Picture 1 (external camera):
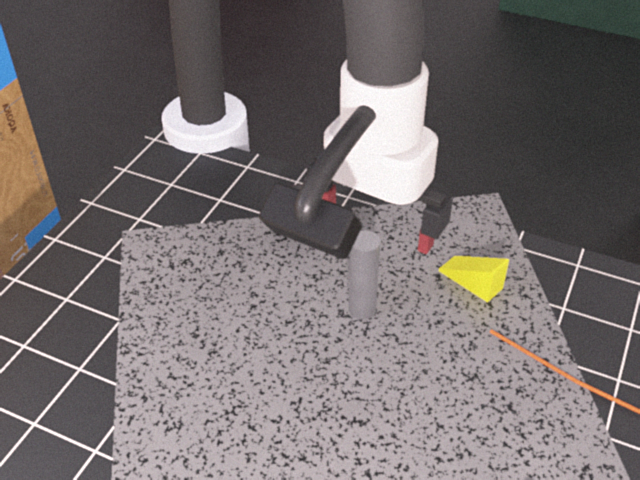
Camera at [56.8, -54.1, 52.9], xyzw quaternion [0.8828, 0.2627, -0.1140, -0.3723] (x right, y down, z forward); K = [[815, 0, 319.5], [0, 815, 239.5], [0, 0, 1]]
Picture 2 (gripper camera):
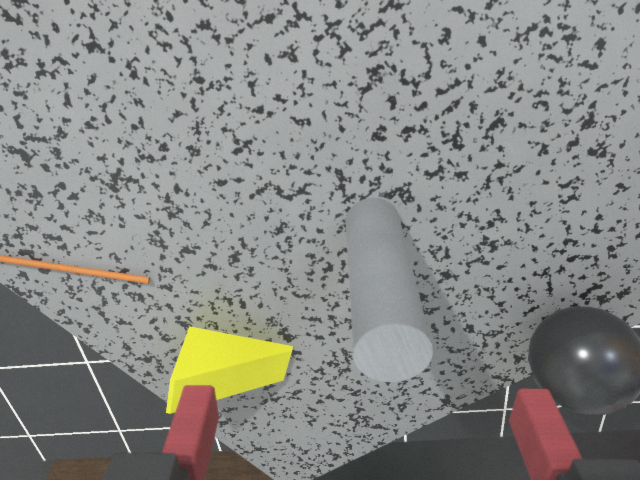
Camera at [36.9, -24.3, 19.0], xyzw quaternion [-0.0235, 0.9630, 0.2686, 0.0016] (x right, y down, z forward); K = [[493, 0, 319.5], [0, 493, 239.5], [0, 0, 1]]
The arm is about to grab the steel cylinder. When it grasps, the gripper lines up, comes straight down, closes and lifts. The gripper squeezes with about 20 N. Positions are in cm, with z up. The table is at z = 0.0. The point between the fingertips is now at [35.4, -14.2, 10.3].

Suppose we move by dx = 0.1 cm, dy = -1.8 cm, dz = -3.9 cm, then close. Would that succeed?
No

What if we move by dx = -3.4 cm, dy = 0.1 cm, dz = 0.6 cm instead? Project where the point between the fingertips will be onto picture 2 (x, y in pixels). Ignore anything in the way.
[501, 432]

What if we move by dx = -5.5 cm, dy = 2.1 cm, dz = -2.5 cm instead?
[522, 392]

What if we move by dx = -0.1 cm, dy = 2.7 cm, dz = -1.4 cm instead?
[355, 428]

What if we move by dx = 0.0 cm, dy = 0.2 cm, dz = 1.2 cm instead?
[366, 450]
